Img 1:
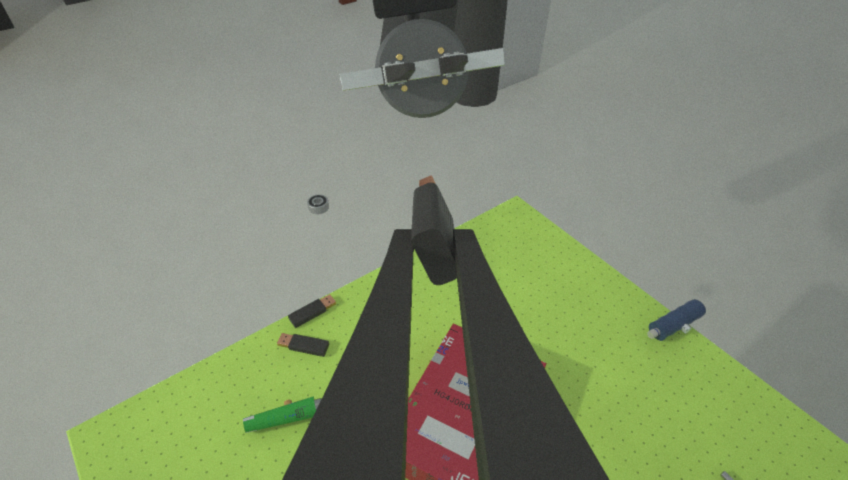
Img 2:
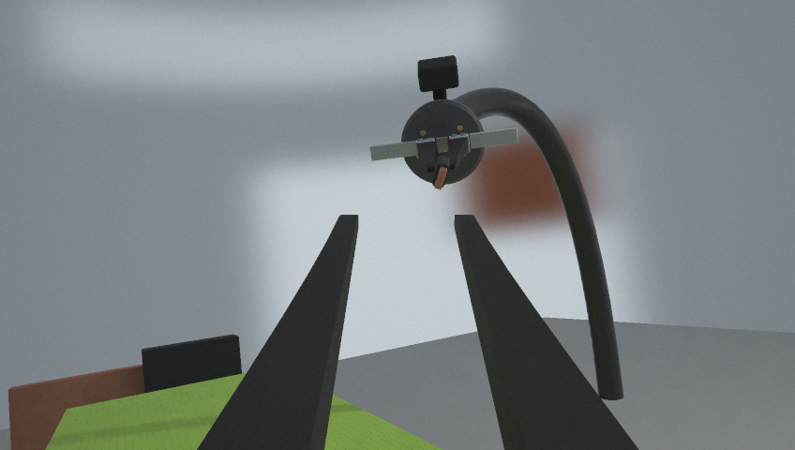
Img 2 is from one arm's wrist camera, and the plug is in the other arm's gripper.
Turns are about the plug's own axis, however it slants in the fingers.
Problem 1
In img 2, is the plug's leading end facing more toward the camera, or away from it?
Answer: Toward
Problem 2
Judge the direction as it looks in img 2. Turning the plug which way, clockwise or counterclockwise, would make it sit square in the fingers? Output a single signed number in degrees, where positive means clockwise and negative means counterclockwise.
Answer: -24
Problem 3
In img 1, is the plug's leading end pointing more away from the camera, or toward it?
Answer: Away
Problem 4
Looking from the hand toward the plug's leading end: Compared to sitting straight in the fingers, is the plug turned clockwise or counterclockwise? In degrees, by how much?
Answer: 24 degrees counterclockwise
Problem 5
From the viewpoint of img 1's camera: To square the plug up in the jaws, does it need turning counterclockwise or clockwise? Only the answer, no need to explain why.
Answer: Clockwise
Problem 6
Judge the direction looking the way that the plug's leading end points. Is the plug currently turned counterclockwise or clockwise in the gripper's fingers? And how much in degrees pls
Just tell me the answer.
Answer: 24 degrees counterclockwise
